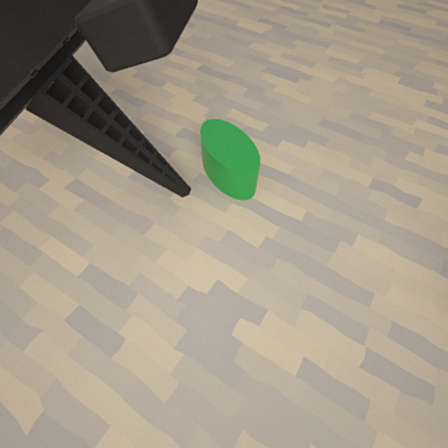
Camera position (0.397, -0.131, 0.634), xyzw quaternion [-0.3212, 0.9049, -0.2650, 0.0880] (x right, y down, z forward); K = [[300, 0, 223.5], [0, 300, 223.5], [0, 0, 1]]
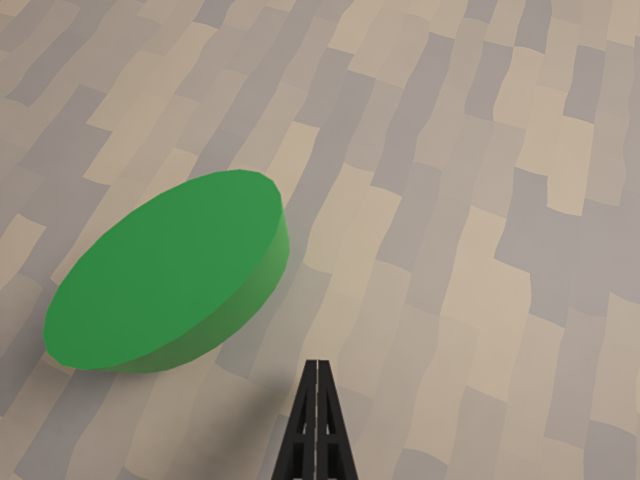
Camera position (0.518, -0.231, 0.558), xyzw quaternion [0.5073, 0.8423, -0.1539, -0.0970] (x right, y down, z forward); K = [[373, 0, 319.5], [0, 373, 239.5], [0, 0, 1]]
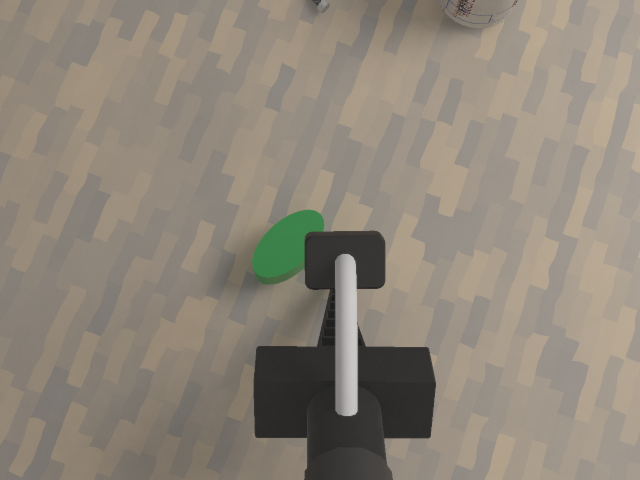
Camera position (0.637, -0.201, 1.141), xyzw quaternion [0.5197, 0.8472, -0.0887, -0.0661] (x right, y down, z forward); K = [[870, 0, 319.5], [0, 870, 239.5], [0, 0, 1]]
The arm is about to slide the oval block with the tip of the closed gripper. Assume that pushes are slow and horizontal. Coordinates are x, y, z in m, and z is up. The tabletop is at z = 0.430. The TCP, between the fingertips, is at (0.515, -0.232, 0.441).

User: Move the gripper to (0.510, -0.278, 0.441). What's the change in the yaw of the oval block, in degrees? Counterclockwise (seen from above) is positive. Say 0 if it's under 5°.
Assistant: 0

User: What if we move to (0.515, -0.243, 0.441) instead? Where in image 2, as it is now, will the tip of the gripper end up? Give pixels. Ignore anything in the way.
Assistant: (283, 352)

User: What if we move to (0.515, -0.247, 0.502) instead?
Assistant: (226, 308)
